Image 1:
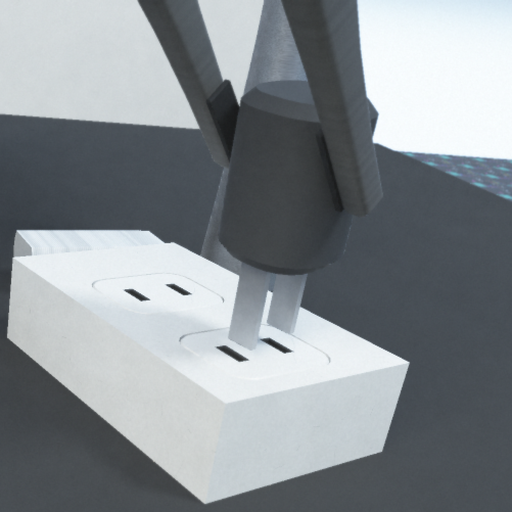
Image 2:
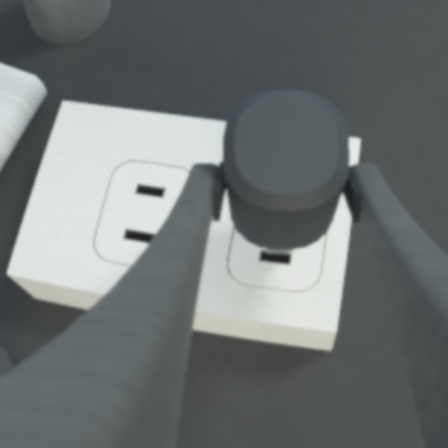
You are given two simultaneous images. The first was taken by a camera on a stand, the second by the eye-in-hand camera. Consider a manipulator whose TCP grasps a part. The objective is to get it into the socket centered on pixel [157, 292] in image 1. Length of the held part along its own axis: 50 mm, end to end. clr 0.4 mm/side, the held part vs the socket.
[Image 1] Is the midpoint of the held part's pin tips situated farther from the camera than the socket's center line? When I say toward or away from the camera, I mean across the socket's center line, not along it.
no

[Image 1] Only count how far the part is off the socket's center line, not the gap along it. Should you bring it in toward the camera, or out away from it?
Out away from it

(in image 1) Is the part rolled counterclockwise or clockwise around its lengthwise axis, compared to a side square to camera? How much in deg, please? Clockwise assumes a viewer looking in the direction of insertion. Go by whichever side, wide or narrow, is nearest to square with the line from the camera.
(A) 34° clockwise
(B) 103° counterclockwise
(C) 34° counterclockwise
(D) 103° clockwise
A

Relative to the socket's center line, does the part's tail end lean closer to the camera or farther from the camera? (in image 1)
closer

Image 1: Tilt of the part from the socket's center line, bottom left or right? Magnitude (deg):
1° right

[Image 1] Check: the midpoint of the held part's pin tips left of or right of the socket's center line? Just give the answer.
right

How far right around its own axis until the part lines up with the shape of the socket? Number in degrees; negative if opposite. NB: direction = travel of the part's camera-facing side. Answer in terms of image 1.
-9

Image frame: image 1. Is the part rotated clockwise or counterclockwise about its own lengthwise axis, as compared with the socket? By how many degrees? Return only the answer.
9° counterclockwise

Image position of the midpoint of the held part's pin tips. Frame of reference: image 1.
[260, 336]

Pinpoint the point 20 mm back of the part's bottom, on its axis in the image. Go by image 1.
[279, 248]

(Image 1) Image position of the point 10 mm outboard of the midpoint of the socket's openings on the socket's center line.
[164, 252]

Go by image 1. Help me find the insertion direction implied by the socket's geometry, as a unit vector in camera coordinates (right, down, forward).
[-0.10, 0.89, 0.45]

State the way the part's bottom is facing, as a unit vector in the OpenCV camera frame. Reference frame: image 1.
[-0.07, 0.85, 0.52]

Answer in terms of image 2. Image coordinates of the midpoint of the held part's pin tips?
[279, 225]

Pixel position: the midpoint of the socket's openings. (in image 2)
[144, 213]

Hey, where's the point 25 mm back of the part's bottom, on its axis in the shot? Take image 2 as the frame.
[282, 190]

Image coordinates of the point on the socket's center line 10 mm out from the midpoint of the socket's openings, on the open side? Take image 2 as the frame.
[136, 197]

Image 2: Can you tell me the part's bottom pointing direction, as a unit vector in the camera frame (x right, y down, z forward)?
[0.00, 0.44, 0.90]

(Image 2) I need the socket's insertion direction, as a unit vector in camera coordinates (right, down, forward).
[0.04, 0.51, 0.86]

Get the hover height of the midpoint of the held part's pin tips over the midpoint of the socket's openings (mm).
2.7

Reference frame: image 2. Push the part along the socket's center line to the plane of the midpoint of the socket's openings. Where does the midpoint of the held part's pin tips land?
[279, 229]

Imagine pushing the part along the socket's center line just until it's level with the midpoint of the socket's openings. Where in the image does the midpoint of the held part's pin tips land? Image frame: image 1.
[258, 348]
